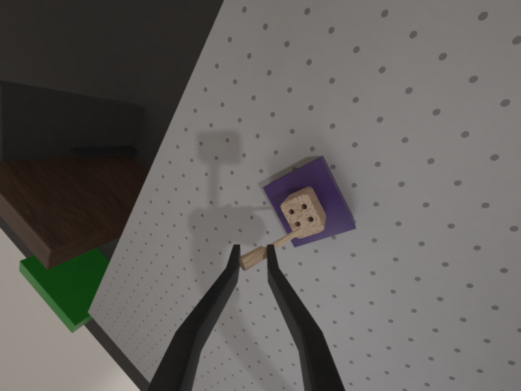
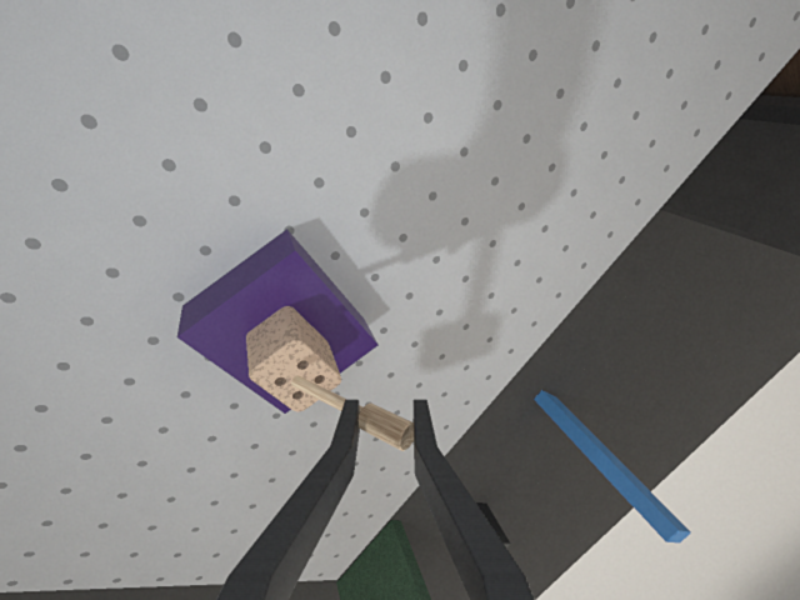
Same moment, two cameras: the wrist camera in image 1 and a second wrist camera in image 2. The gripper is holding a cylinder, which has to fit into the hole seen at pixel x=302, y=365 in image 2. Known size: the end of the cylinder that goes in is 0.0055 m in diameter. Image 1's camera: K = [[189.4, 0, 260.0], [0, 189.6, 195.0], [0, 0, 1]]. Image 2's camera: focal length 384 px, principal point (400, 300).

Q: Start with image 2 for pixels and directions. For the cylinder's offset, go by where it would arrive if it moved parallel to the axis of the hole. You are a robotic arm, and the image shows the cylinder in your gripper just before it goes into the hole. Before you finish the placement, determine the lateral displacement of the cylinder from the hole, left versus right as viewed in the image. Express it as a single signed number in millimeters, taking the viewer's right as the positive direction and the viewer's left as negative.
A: -4.9 mm

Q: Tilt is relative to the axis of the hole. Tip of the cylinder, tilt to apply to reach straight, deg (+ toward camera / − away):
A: 7°

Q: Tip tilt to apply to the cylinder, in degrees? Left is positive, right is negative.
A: -32°
